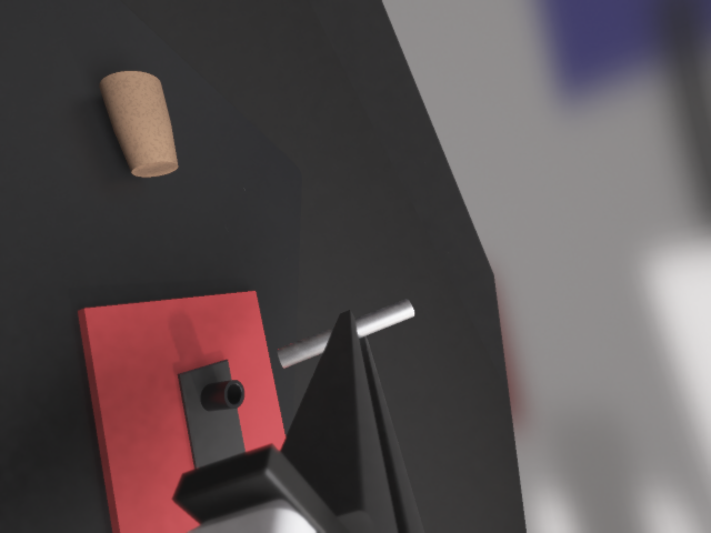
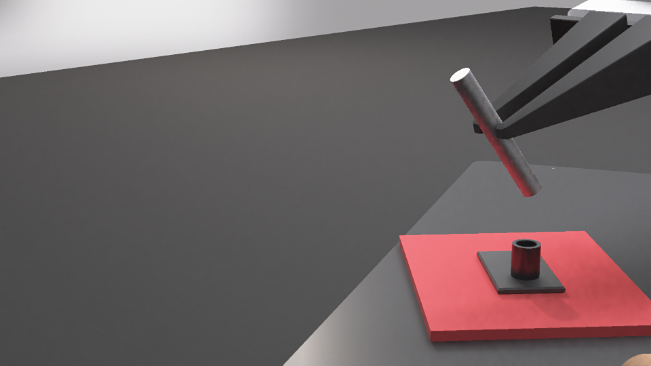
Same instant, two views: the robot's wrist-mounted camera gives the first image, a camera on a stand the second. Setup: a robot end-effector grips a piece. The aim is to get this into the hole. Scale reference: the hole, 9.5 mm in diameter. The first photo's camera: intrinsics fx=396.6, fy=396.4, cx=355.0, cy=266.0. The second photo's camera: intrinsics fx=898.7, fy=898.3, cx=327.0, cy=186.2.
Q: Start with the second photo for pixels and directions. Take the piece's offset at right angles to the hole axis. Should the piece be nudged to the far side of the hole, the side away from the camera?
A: Yes

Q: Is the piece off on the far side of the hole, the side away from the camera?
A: No

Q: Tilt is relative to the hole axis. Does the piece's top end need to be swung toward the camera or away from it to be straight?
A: The top end needs to be swung away from the camera.

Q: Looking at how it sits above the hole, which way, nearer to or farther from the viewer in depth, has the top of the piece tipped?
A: Toward the viewer

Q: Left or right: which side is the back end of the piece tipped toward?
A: Left

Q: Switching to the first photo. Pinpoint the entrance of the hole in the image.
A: (234, 394)

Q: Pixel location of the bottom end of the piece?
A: (280, 358)

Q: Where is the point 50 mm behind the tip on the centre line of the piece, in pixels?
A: (380, 319)

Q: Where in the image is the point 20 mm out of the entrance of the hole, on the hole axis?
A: (266, 389)

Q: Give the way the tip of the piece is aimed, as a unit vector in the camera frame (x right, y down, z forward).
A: [-0.93, 0.34, -0.15]

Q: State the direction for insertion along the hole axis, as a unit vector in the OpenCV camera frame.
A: [-0.87, 0.24, 0.43]

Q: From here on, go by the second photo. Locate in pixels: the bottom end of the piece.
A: (532, 190)

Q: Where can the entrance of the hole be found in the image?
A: (526, 243)

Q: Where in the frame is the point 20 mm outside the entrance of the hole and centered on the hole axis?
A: (528, 202)

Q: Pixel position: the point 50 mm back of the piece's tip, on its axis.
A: (477, 103)

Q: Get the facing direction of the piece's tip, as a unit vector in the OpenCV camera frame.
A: [0.55, 0.74, 0.38]

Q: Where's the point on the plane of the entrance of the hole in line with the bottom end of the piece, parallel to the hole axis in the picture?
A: (529, 252)

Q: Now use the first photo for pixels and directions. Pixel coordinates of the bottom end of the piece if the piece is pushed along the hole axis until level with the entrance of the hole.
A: (232, 367)

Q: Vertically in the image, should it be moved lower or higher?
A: Lower

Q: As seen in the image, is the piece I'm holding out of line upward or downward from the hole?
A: upward
